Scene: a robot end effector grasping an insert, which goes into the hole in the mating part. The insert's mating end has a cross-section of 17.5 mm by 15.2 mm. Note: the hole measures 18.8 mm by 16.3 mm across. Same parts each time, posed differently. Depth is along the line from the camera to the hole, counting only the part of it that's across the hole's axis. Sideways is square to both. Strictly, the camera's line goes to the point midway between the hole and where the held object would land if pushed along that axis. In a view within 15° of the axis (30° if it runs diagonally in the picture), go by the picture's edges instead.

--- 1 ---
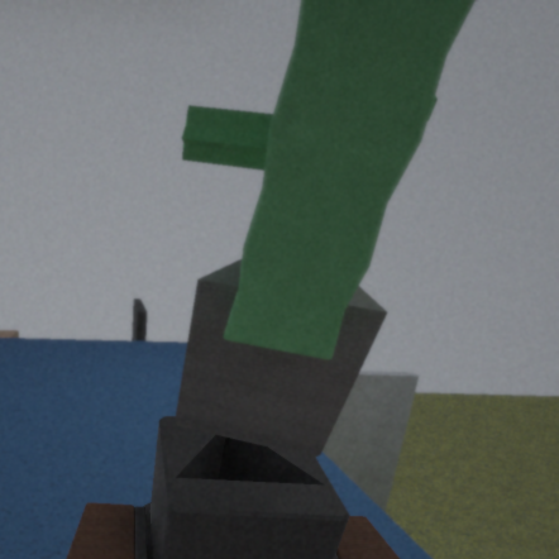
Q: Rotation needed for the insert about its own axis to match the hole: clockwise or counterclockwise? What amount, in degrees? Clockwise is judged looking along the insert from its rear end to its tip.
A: Counterclockwise, 16°
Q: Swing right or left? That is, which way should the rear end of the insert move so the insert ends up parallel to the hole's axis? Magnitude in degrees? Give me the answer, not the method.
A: Left, 4°

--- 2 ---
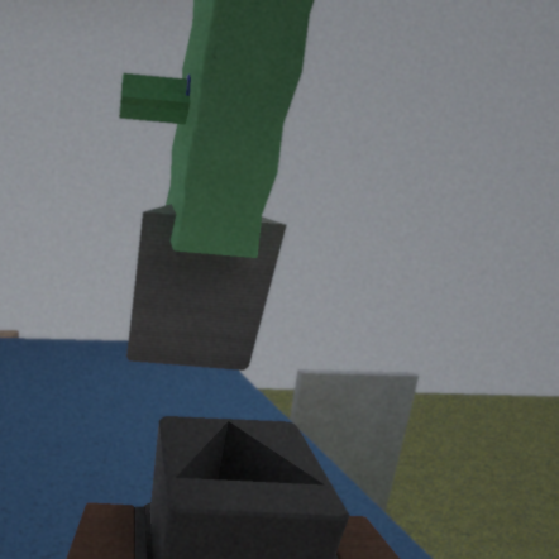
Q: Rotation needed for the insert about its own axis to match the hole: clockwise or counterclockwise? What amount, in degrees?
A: Clockwise, 1°
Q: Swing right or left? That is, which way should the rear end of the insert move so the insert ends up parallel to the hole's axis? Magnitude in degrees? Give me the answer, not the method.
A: Left, 4°
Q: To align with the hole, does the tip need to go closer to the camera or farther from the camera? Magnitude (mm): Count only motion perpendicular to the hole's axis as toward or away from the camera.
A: Closer, 13.2 mm

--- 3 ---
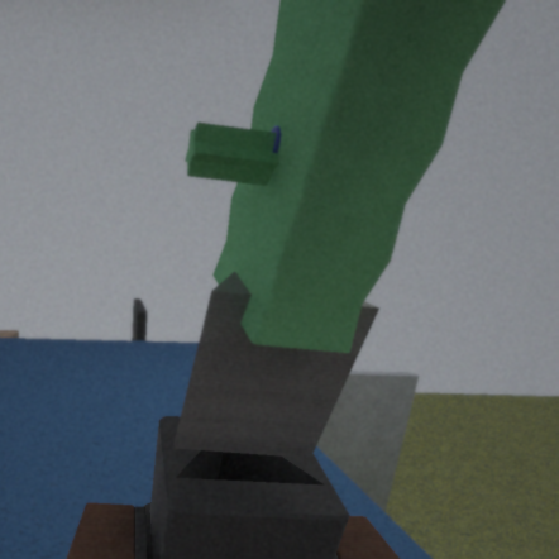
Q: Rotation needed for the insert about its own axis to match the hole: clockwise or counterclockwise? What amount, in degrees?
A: Clockwise, 5°
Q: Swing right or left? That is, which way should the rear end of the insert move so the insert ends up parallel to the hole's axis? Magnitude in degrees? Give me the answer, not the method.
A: Left, 6°

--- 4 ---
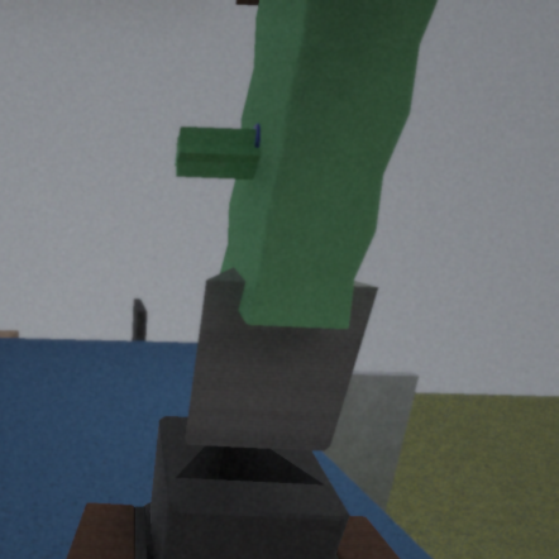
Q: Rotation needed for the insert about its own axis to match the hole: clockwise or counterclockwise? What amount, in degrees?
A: 0°
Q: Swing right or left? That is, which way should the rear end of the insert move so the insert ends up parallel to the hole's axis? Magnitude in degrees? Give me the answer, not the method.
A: 0°
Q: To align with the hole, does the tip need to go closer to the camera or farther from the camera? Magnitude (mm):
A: 0.0 mm

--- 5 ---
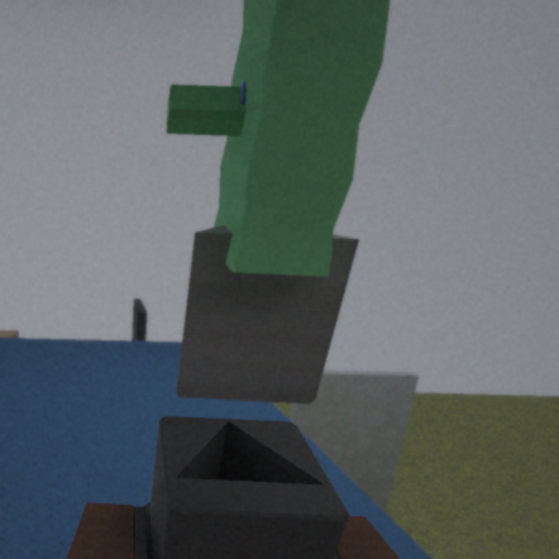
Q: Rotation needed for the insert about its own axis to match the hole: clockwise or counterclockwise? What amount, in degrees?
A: Counterclockwise, 1°
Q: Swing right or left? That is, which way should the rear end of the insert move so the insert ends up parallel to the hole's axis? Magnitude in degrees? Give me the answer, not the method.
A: 0°
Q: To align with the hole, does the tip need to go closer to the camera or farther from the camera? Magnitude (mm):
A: Closer, 5.0 mm

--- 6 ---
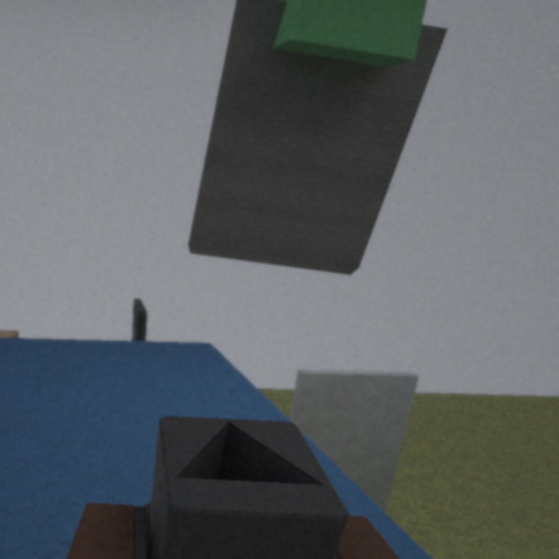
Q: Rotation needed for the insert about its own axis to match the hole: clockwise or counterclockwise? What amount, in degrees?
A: Clockwise, 2°
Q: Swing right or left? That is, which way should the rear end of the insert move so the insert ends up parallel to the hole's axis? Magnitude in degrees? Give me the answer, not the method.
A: Left, 5°

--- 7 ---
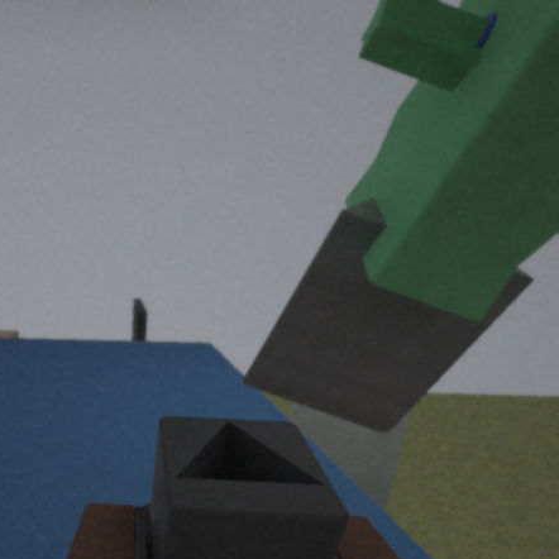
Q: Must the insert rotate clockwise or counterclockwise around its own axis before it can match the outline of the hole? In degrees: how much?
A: Counterclockwise, 8°
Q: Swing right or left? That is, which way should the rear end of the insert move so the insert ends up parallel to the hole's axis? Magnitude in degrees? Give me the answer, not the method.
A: Left, 18°
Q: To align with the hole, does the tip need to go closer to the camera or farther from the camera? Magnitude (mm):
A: Farther, 0.2 mm
